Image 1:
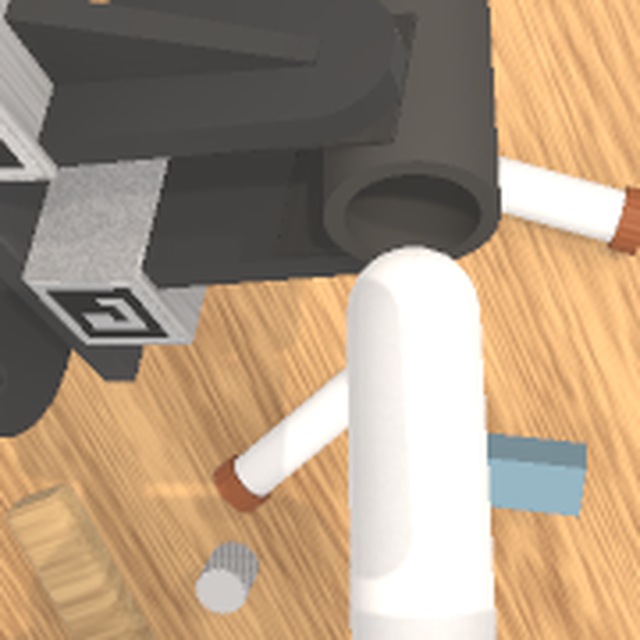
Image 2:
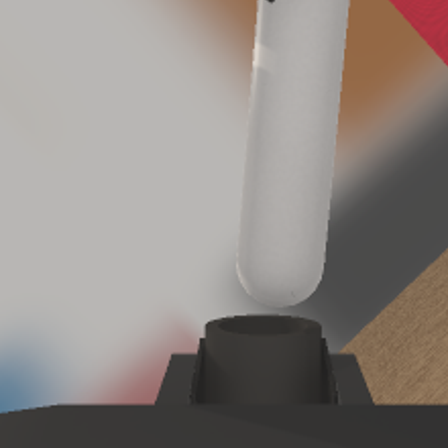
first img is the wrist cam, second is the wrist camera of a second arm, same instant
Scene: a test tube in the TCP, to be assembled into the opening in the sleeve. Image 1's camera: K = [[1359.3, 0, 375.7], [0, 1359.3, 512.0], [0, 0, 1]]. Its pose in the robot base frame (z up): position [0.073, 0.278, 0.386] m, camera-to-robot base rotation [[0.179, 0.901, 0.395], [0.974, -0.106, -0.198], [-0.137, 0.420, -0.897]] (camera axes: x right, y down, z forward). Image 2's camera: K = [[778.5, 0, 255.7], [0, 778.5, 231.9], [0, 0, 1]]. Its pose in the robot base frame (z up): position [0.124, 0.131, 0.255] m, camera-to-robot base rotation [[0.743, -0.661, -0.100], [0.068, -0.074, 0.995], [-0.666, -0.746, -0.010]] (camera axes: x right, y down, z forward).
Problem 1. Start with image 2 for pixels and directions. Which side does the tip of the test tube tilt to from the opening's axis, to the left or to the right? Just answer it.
left
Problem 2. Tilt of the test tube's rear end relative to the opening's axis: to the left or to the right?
right
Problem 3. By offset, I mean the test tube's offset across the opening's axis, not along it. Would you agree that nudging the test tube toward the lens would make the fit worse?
Yes
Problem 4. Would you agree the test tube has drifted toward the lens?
Yes
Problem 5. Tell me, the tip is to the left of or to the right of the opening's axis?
right
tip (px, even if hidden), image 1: [411, 256]
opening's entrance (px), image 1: [412, 217]
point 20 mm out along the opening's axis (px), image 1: [416, 381]
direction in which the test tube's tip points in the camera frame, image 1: [-0.02, -0.95, 0.32]
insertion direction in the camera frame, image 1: [-0.01, -0.92, 0.40]
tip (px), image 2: [276, 305]
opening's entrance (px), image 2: [262, 325]
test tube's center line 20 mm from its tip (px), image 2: [287, 181]
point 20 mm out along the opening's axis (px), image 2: [263, 202]
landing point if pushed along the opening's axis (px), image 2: [276, 326]
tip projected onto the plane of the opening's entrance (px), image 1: [410, 230]
